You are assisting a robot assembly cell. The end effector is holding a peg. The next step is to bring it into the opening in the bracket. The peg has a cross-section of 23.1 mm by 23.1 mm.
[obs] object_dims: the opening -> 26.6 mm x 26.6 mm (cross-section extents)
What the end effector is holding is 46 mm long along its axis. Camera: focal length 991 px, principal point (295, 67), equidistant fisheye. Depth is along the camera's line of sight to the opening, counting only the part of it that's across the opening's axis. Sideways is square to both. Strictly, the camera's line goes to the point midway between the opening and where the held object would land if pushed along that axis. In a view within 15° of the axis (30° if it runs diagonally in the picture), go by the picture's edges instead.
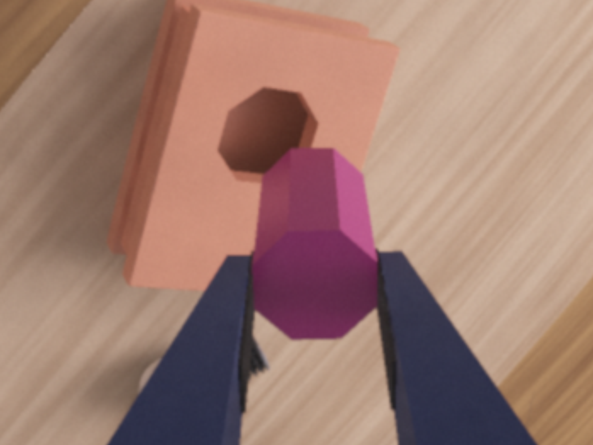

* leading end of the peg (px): (313, 195)
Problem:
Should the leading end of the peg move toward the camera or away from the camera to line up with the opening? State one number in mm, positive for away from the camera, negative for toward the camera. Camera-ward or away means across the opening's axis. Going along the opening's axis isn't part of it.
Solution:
3
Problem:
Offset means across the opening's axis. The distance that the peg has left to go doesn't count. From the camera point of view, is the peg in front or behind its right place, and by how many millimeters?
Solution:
In front, 3 mm
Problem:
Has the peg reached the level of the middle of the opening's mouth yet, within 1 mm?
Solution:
no
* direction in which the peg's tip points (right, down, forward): [0.01, -0.25, 0.97]
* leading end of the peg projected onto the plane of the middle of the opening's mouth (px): (256, 135)
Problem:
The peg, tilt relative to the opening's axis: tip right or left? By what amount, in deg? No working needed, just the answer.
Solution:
right, 14 degrees
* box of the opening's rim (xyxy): [218, 87, 316, 184]
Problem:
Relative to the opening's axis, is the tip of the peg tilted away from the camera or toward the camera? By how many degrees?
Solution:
away, 20 degrees
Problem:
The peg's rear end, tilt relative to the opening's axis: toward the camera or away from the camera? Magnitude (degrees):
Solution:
toward, 20 degrees
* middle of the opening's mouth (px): (268, 136)
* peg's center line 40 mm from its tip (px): (315, 273)
